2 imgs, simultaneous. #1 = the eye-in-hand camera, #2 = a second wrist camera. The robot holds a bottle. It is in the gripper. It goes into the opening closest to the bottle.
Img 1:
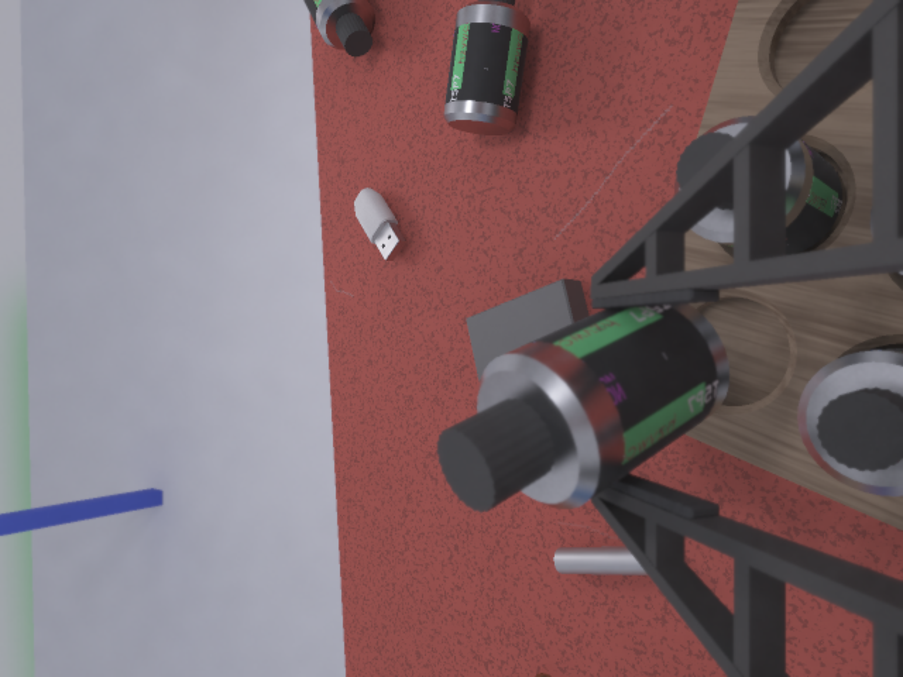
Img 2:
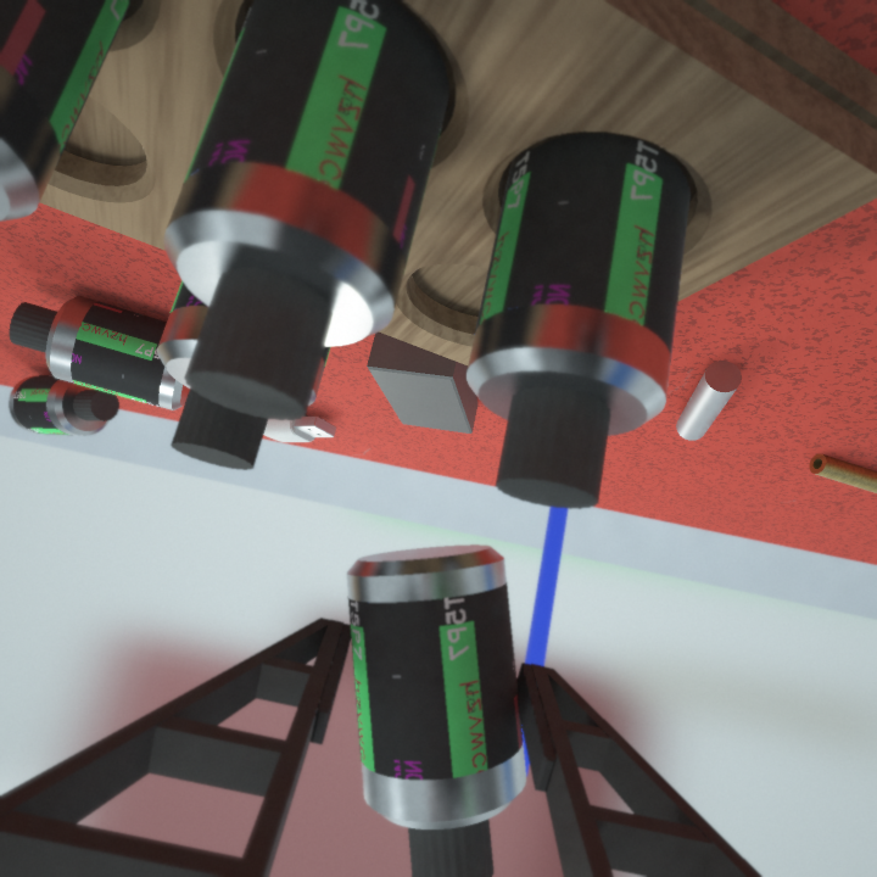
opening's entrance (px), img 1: [726, 351]
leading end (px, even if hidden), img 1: [668, 356]
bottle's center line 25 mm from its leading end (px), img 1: [581, 405]
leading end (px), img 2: [424, 552]
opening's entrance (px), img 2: [474, 311]
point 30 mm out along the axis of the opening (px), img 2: [443, 455]
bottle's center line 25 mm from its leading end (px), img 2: [438, 707]
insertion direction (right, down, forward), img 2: [0.21, -0.93, 0.29]
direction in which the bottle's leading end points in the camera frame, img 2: [-0.09, -0.99, 0.09]
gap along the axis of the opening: 4.89 cm
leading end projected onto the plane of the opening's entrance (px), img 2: [479, 294]
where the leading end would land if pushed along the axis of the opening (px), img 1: [755, 351]

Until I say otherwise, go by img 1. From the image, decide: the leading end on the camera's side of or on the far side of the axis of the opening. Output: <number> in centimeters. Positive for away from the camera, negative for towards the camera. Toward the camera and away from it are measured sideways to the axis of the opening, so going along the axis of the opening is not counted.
-0.69

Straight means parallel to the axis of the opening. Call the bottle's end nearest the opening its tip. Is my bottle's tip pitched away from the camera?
No.

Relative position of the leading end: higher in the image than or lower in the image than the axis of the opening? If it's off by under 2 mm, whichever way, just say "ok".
ok

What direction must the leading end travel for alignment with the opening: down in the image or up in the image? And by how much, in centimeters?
0.04 cm up

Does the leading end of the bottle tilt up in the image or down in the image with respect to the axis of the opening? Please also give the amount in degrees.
17.3° up

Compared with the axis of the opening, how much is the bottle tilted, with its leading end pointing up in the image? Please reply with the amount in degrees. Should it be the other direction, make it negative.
17.3
